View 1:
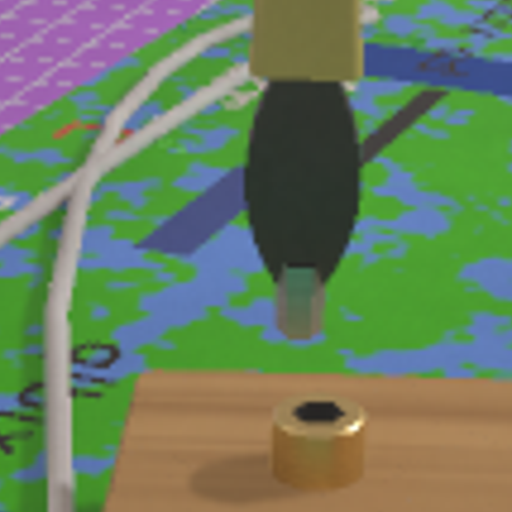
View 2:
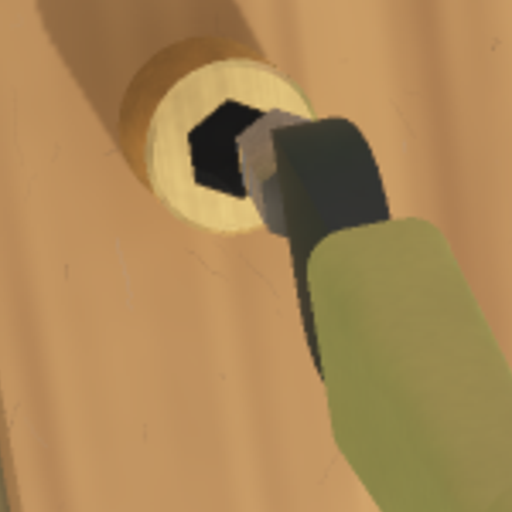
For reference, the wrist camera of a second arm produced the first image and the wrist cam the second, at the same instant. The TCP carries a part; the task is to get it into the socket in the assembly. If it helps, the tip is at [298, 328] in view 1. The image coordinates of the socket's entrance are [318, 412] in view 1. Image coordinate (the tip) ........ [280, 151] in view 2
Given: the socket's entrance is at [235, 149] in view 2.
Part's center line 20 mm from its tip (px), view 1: [303, 172]
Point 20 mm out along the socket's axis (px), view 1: [320, 252]
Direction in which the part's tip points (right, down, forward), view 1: [0.01, 0.77, 0.64]
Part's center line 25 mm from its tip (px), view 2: [360, 291]
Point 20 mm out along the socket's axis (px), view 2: [332, 233]
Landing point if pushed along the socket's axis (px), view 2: [231, 111]
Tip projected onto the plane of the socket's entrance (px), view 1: [298, 411]

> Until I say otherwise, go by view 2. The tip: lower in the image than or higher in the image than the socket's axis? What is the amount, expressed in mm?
2.4 mm higher

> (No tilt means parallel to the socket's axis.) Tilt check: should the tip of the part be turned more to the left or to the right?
left

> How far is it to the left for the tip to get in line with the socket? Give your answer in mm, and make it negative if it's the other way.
-0.2

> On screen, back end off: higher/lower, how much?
Lower, 2°

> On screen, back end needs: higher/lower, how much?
Higher, 2°

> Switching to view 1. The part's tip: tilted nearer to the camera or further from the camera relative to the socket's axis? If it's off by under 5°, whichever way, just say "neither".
Further

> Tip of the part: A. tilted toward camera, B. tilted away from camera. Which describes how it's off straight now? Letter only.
B
